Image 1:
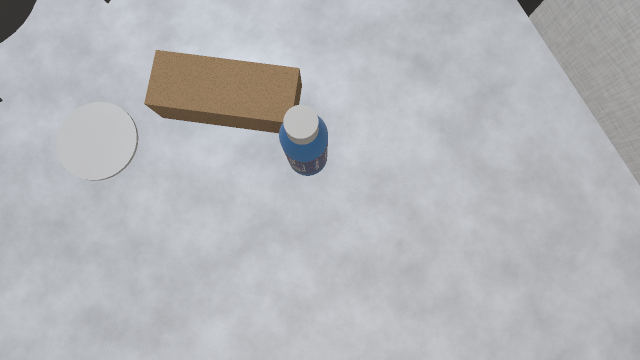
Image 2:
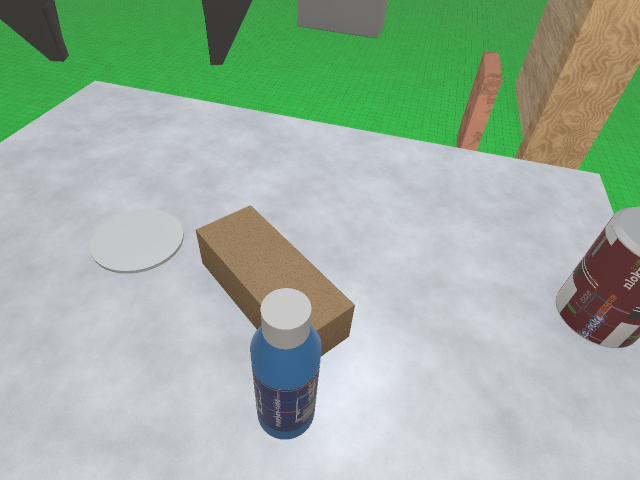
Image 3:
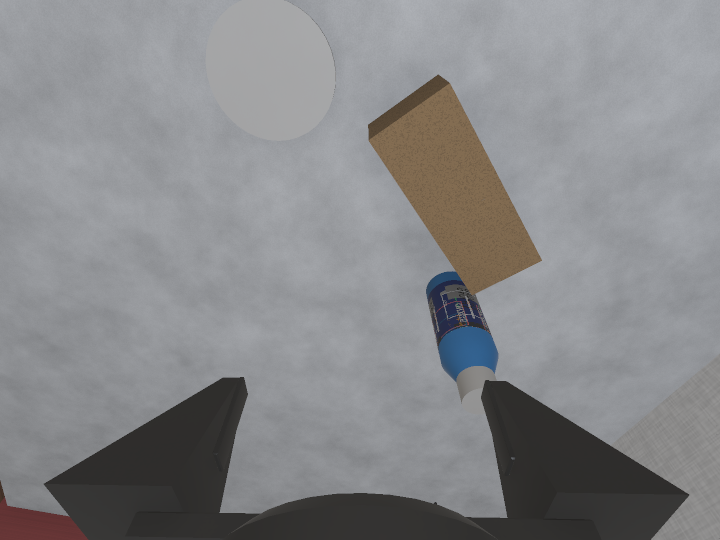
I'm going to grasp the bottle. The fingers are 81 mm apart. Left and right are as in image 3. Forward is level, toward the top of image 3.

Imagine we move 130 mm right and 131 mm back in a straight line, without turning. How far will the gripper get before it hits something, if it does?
All the way
